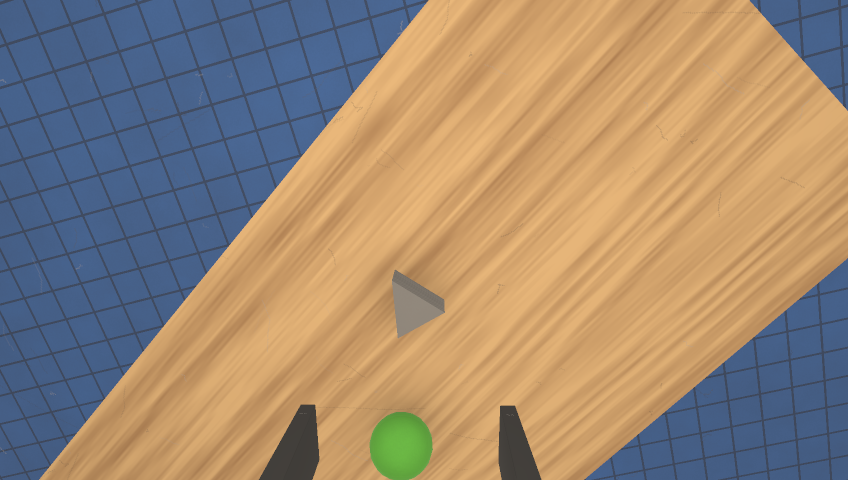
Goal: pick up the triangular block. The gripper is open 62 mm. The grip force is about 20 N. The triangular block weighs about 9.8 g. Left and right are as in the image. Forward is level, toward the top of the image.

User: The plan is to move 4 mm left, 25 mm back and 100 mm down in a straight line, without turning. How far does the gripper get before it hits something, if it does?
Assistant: All the way
